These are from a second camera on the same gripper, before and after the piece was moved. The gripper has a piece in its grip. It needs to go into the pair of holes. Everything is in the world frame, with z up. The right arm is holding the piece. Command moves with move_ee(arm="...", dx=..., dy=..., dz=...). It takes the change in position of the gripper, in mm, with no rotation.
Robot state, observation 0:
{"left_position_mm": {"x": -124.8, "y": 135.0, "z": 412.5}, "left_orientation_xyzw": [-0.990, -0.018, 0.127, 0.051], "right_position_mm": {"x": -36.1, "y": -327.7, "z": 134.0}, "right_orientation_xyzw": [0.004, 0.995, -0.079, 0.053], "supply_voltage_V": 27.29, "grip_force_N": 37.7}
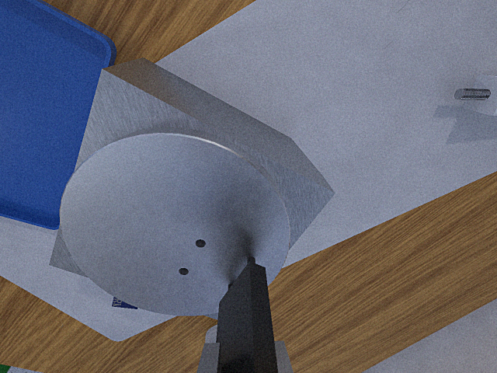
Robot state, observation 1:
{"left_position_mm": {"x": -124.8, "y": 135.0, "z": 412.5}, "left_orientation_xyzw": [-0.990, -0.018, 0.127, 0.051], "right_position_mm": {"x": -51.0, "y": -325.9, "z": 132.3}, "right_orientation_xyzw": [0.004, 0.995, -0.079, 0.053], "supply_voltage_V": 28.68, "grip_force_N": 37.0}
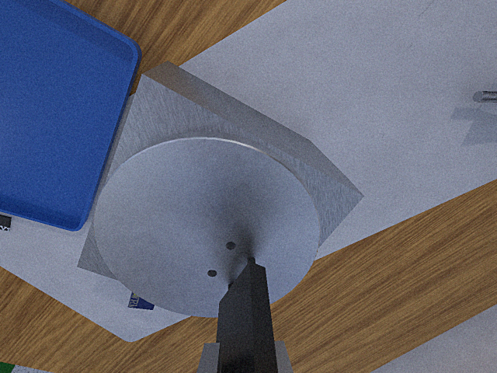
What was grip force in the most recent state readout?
37.0 N
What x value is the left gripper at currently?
-124.8 mm
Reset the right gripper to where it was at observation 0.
move_ee(arm="right", dx=14.9, dy=-1.8, dz=1.7)
